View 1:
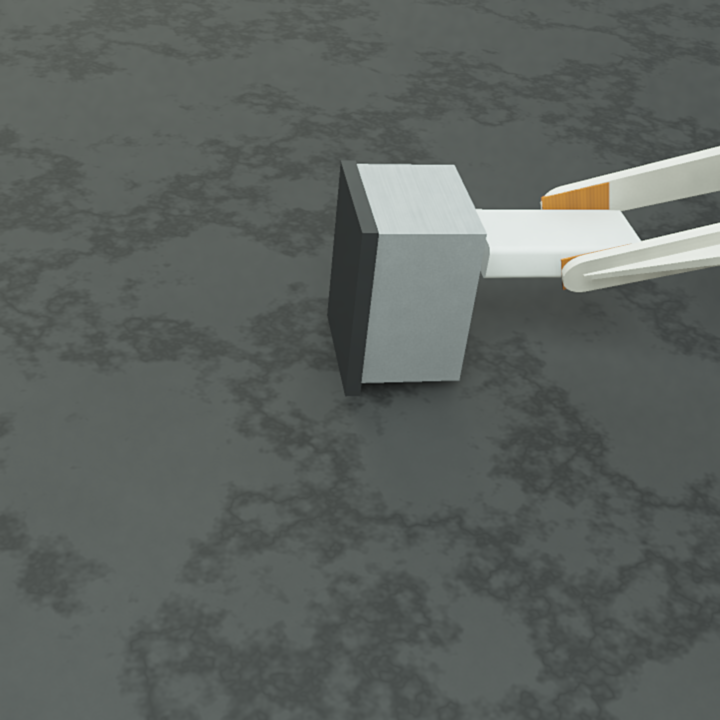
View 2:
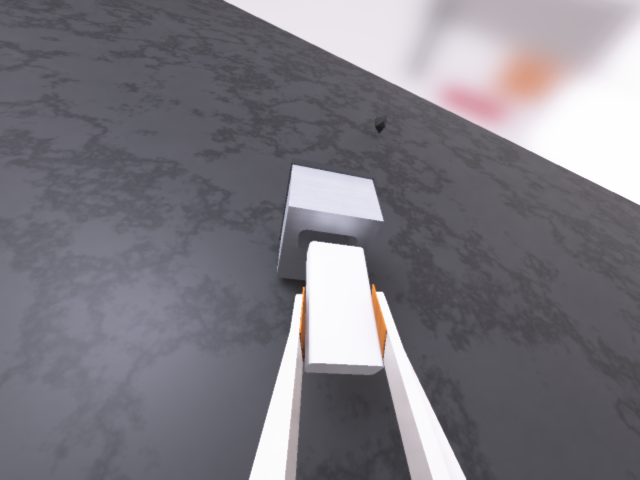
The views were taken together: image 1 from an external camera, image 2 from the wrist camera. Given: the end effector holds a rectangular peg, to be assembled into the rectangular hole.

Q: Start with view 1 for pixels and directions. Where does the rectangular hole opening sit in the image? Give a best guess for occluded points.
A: (460, 252)

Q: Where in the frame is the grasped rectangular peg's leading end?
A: (478, 243)

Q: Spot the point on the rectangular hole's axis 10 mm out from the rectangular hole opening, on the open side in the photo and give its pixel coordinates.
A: (484, 252)

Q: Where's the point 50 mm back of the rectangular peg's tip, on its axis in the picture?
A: (594, 242)

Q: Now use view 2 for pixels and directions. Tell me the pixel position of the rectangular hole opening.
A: (326, 243)

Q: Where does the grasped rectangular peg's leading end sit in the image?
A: (334, 252)

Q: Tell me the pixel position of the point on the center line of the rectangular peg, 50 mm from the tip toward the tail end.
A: (341, 335)

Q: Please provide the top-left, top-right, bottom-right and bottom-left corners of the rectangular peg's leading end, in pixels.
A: (310, 240), (364, 248), (356, 262), (306, 256)

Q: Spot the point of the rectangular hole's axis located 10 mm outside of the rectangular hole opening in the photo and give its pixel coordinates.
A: (327, 256)

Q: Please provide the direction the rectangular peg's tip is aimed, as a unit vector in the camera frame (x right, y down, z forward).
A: [-0.01, -0.75, 0.66]

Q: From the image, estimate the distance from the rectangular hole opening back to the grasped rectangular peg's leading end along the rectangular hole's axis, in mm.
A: 8 mm

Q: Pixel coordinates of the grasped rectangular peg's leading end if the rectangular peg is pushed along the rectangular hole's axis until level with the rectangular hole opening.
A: (334, 242)

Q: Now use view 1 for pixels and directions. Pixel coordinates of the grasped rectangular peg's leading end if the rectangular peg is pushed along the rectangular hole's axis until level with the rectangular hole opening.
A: (458, 243)

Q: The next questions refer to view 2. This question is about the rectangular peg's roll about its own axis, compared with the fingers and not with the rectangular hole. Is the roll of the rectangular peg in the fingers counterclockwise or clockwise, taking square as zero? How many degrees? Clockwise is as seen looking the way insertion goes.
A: clockwise, 15.1°

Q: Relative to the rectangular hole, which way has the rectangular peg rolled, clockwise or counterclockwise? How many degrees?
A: counterclockwise, 0.5°

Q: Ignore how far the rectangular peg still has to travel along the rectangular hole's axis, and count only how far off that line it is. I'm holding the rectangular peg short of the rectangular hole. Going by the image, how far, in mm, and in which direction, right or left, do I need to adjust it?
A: 5 mm, left
